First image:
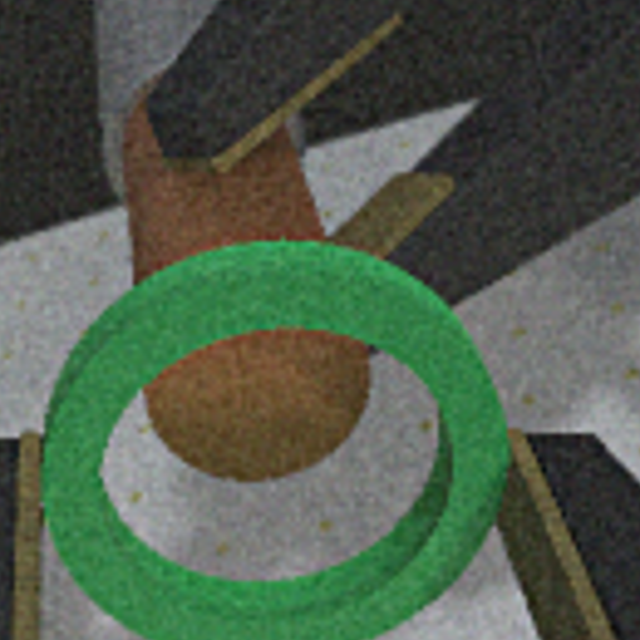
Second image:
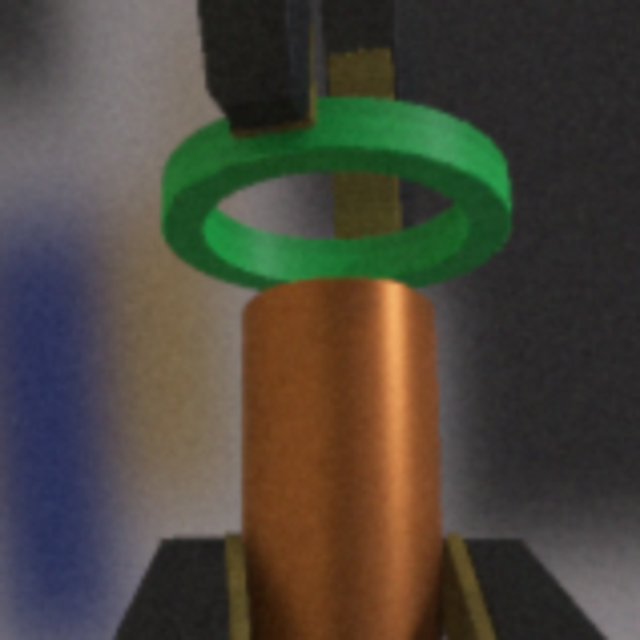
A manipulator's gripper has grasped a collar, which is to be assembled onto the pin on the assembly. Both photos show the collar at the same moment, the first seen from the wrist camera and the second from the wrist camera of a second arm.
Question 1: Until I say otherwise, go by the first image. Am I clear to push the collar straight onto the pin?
Yes. It's lined up and straight, so push it straight on.
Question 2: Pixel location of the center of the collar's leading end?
[270, 445]
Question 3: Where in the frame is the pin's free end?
[258, 387]
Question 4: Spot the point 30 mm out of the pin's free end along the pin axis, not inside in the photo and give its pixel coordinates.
[301, 592]
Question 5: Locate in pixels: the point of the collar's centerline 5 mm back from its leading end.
[277, 478]
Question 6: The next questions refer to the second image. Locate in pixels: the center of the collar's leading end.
[336, 232]
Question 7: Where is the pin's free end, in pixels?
[338, 314]
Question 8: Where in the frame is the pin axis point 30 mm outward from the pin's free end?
[331, 79]
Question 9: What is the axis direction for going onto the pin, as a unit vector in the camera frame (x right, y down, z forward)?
[-0.02, 0.99, -0.15]
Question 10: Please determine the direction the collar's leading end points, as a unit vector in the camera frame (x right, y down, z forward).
[-0.02, 0.99, -0.15]
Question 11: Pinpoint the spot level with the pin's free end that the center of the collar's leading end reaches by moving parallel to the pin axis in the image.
[338, 314]
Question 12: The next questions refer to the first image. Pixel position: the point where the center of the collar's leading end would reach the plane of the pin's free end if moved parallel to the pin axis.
[258, 387]
